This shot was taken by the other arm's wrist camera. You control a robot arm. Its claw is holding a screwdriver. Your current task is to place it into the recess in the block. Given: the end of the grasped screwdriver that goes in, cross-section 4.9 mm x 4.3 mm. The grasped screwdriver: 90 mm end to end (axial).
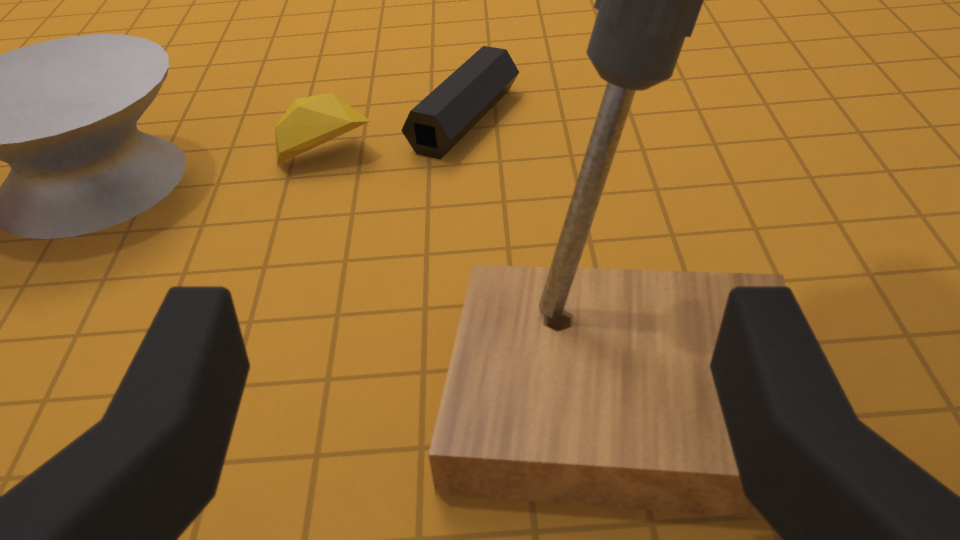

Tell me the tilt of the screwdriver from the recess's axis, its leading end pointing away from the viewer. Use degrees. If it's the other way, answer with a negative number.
-8
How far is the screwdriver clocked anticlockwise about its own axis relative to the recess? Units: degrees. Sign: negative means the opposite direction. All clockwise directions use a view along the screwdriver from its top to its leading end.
+11
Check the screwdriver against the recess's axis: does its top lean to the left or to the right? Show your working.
Leading end at (549, 311)
50 mm back along its center line: (627, 66)
If it were straight, that would be at (542, 75)
The difference has a component of 87.8 px to the right
At about 6.29 px/mm, that's 87.8 / 6.29 = 14.0 mm
Its top leans asin(14.0 / 50) = 16° that way, so its leading end points to the left
Final answer: right
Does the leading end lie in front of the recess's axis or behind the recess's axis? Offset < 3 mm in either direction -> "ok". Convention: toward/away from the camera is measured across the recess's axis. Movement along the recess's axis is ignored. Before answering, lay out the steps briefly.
Leading end at (549, 311), recess at (558, 320)
Gap along the axis ≈ 0.8 mm
Pushed straight in, it lands at (549, 314)
Its miss has a component of 5.4 px away from the viewer
Scale that way ≈ 3.48 px/mm
Offset = 5.4 / 3.48 = 1.6 mm
Final answer: ok
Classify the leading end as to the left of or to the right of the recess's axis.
left
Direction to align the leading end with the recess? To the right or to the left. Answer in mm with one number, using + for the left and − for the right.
-1.7
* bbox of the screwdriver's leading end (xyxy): [538, 304, 560, 319]
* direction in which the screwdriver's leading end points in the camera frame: [-0.21, 0.83, 0.52]
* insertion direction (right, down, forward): [0.07, 0.78, 0.63]
